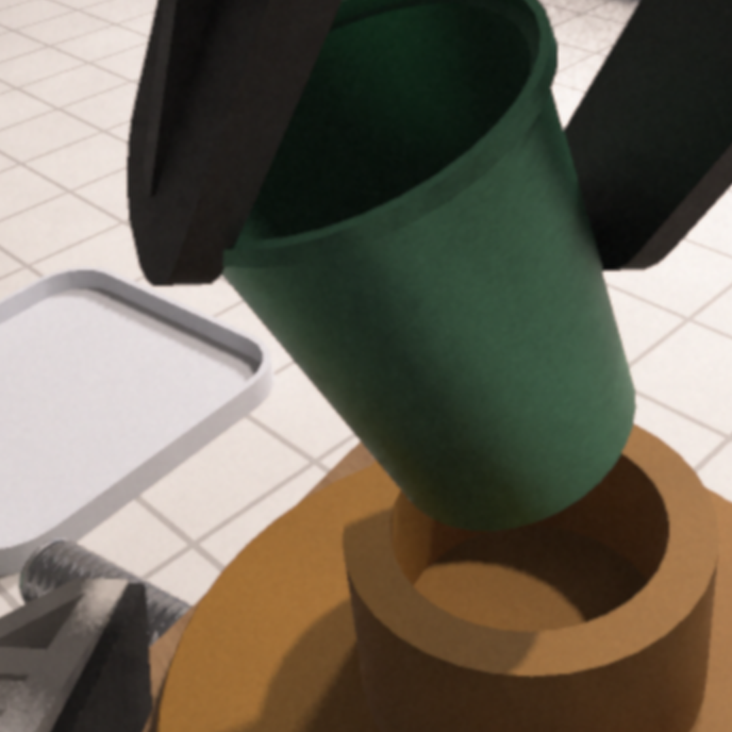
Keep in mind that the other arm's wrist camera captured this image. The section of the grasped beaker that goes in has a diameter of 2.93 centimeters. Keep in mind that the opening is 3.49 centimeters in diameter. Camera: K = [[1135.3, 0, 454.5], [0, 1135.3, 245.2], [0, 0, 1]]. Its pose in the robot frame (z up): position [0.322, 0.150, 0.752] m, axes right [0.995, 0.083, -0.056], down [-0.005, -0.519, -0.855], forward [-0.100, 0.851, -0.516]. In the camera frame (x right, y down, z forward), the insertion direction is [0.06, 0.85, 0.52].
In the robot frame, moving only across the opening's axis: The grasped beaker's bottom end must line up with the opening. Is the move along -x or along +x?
+x

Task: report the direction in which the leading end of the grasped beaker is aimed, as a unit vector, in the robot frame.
[0.29, 0.18, -0.94]

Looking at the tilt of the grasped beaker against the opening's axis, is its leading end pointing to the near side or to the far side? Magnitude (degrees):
10 deg to the far side

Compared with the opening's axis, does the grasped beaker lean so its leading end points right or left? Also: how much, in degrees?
17 deg right

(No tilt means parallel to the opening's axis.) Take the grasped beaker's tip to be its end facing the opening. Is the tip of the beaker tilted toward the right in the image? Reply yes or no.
yes

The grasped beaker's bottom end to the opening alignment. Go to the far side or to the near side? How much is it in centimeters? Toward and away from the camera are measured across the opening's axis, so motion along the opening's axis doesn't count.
0.33 cm to the far side

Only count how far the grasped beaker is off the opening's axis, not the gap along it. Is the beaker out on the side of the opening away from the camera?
No
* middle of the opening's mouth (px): x=528, y=518
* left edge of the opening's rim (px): x=390, y=522
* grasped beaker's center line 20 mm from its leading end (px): x=448, y=300
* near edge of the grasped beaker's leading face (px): x=520, y=526
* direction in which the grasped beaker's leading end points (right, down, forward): [0.35, 0.71, 0.61]
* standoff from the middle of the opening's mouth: 1.88 cm
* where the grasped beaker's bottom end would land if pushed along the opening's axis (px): x=515, y=538
